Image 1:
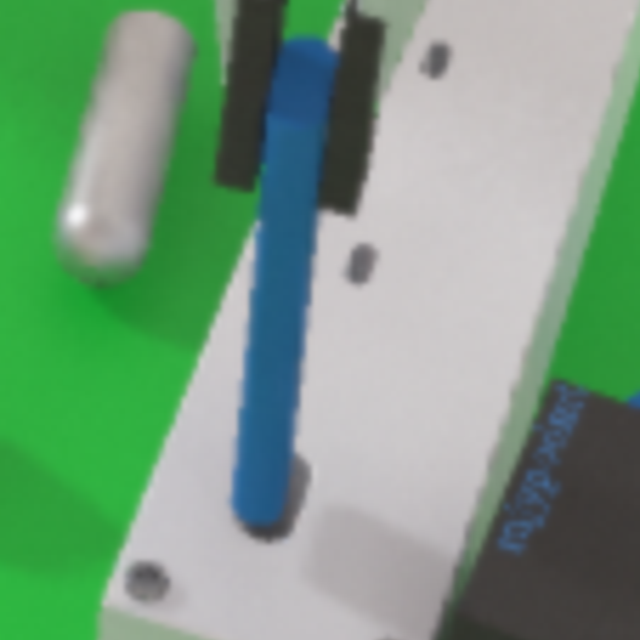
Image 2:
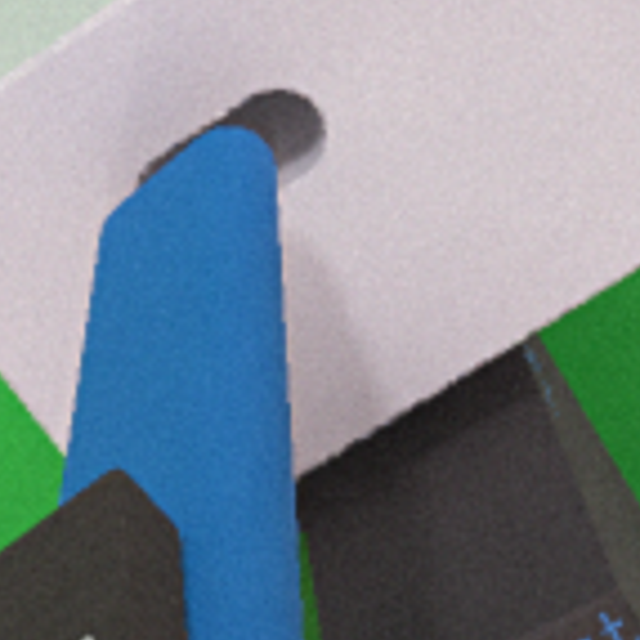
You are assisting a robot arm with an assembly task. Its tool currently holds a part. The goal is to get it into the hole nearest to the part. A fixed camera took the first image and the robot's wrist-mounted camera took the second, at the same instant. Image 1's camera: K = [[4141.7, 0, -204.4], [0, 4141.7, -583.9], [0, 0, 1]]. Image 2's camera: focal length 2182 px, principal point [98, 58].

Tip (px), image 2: [187, 205]
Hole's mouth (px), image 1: [275, 493]

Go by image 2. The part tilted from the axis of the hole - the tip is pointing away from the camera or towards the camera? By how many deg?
1° towards
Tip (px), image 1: [262, 477]
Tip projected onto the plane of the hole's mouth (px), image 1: [258, 508]
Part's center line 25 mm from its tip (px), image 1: [272, 374]

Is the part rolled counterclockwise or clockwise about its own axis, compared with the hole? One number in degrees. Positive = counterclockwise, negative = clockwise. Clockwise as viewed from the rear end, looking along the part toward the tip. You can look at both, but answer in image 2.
7

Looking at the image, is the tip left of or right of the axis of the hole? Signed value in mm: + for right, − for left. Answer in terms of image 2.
-4

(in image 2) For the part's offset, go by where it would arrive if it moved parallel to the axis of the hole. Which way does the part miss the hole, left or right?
left

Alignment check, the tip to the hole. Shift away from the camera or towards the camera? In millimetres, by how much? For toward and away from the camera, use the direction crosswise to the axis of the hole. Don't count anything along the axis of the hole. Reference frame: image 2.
1 mm towards
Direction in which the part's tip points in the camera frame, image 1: [0.00, 0.79, 0.61]
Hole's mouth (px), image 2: [232, 167]
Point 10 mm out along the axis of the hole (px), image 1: [281, 451]
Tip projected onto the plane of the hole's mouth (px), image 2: [185, 176]
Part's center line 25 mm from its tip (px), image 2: [181, 321]
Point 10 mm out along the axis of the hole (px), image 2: [236, 205]
